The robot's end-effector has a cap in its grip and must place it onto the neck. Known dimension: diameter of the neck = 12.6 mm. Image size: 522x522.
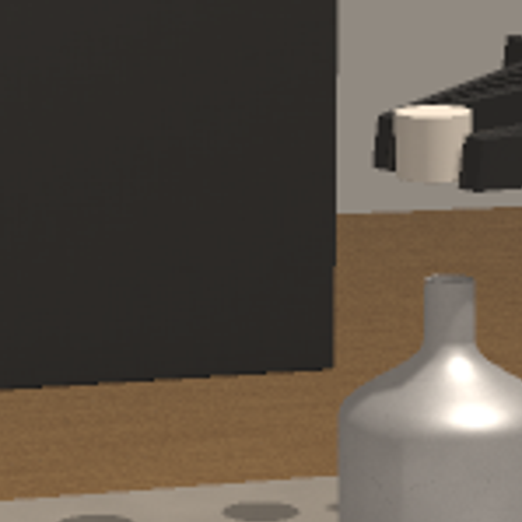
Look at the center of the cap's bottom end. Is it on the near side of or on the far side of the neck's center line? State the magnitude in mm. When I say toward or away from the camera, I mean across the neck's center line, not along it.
Can't tell exactly from this view: probably between 13 mm to the near side and 8 mm to the far side. A closer look or another angle would help.
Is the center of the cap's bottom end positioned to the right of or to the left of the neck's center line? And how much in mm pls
Left, 5 mm
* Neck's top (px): (450, 278)
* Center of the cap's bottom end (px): (433, 176)
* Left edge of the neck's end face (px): (424, 278)
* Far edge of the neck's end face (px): (450, 274)
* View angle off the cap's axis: 80°
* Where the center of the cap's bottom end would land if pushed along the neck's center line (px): (431, 284)
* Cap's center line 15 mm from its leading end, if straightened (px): (434, 114)
